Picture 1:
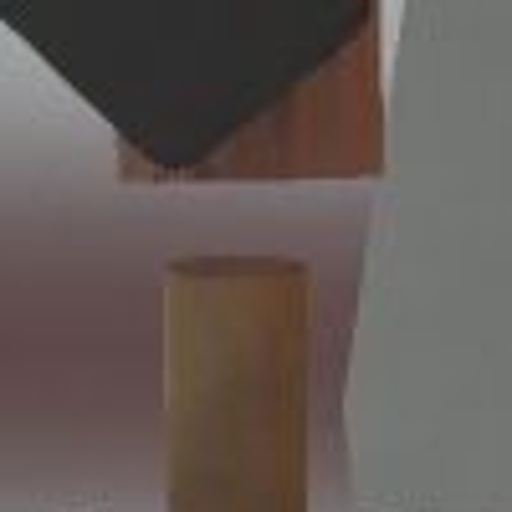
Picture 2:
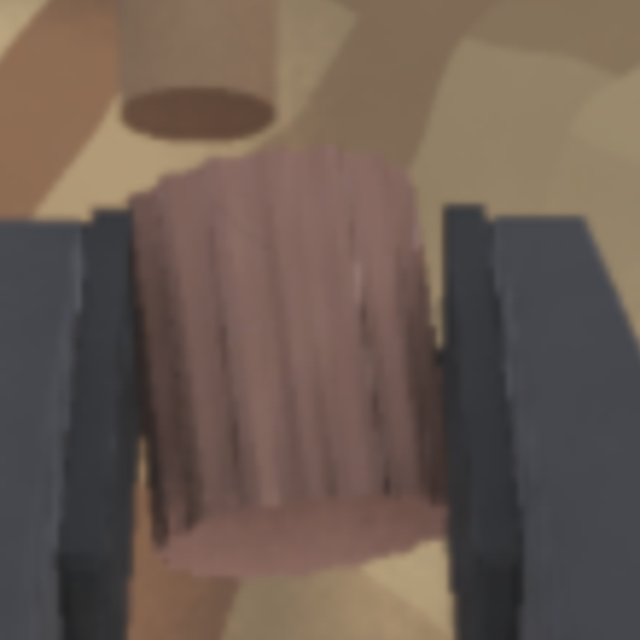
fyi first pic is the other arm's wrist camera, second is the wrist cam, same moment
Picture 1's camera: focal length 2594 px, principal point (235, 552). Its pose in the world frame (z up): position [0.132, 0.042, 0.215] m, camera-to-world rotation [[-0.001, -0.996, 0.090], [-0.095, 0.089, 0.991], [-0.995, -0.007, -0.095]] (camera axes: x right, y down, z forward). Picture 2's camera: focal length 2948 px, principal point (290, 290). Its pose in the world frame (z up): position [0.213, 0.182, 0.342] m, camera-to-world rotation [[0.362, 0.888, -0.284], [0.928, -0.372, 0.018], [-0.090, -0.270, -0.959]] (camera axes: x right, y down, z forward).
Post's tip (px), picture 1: (236, 267)
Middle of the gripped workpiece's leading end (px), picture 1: (250, 179)
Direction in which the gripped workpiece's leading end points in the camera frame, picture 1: [0.02, 0.99, 0.16]
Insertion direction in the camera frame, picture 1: [0.00, 0.96, 0.27]
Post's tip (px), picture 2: (197, 115)
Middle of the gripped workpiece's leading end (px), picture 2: (266, 203)
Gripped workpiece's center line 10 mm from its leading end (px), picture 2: (290, 391)
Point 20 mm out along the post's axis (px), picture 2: (196, 499)
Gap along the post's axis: 0.4 cm
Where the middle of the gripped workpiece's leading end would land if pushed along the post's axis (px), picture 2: (266, 121)
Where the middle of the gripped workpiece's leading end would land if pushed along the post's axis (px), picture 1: (250, 257)

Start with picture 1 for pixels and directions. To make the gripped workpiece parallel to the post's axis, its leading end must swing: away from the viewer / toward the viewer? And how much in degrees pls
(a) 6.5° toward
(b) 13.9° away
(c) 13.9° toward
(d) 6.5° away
d

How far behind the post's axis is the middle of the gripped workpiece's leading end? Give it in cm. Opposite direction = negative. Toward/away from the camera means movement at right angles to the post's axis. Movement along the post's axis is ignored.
0.3

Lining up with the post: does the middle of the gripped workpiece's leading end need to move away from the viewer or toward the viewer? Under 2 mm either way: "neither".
Toward

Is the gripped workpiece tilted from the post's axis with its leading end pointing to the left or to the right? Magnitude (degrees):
1.4° right

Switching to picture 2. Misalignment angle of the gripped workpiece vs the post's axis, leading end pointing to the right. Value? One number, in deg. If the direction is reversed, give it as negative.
-6.5

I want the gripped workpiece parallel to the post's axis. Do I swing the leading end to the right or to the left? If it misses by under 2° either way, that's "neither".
Right
